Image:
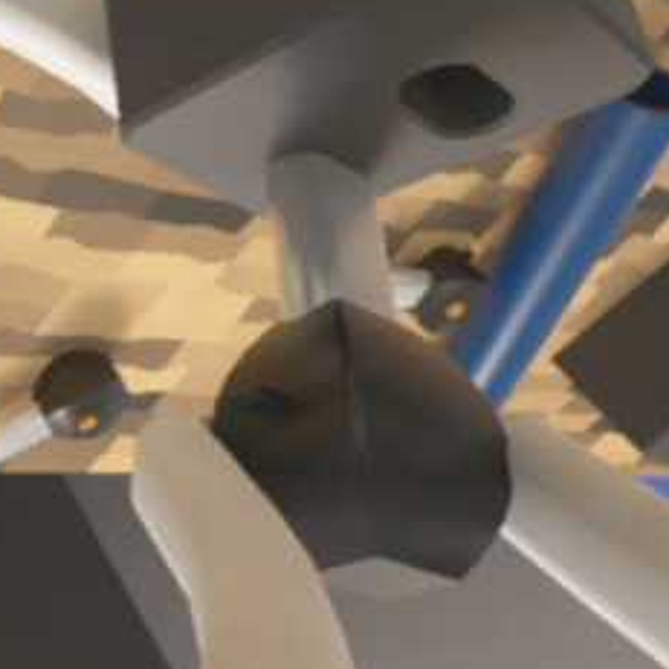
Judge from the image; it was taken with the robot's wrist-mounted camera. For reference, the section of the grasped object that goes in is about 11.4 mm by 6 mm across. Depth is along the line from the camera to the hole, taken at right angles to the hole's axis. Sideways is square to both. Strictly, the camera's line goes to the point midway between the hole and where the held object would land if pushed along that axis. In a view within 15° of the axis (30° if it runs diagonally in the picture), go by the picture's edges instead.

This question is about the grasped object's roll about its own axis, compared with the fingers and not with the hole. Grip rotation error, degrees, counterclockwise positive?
-32°

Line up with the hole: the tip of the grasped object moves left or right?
right

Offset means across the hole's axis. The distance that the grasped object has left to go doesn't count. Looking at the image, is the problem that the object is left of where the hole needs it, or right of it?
It's left of it.

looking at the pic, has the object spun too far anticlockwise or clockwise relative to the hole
anticlockwise

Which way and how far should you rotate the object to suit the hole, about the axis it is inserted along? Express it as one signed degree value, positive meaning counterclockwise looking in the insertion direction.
-6°

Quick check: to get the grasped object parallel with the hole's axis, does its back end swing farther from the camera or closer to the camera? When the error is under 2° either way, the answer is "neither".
farther

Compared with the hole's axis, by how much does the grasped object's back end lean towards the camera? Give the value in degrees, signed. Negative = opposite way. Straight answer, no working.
3

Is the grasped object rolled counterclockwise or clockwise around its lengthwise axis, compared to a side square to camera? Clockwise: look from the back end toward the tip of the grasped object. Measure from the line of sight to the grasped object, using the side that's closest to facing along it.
counterclockwise

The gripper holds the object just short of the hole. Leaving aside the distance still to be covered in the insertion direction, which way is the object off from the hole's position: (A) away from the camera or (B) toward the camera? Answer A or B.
A
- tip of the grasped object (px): (318, 180)
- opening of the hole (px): (457, 103)
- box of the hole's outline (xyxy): [397, 67, 516, 136]
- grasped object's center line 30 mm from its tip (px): (368, 500)
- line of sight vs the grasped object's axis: 58°
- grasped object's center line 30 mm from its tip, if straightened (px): (381, 505)
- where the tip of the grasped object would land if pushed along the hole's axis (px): (317, 172)
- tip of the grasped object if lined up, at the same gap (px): (459, 111)
